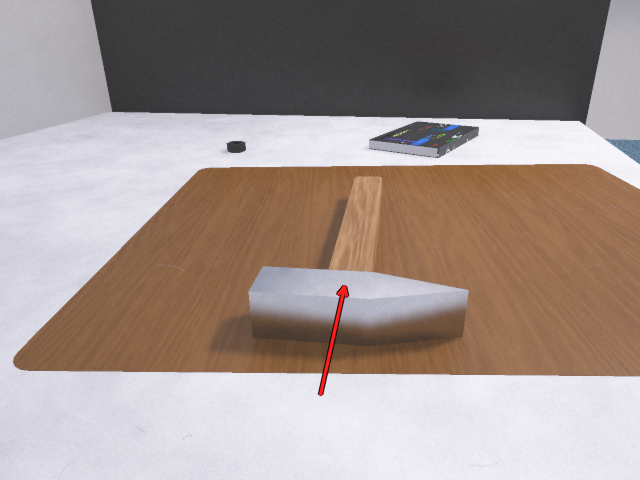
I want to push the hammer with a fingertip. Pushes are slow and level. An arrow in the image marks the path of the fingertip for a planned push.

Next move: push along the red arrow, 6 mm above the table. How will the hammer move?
It slides along with almost no turn.
